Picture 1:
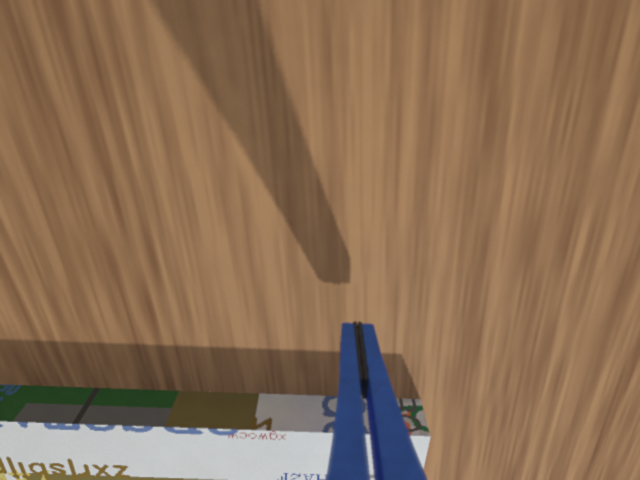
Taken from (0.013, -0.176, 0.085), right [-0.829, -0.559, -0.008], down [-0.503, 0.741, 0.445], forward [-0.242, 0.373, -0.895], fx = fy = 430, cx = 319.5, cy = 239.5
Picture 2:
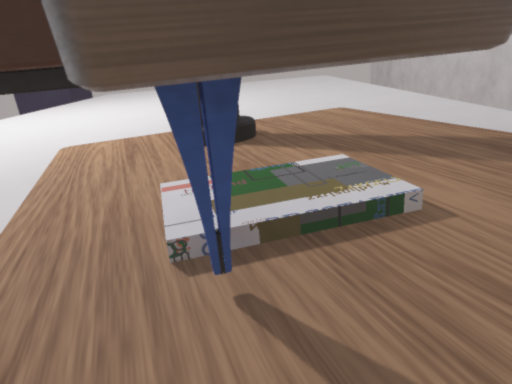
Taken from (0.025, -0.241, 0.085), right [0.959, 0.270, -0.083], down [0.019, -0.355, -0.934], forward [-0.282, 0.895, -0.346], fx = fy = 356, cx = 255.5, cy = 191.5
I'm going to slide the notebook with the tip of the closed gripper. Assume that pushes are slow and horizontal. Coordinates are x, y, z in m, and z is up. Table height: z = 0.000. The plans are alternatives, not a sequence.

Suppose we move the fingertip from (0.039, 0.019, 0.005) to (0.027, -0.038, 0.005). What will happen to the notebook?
It slides, and turns clockwise by about 15° (seen from above).

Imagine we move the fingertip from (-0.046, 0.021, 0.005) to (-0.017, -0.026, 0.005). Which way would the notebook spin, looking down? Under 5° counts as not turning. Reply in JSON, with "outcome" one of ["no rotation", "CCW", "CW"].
{"outcome": "CW"}

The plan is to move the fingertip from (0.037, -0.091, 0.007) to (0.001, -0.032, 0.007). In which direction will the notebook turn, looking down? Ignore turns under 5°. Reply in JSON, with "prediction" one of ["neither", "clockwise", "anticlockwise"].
{"prediction": "anticlockwise"}

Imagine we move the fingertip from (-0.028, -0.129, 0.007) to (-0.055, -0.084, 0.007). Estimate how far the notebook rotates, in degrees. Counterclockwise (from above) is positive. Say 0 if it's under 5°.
-14
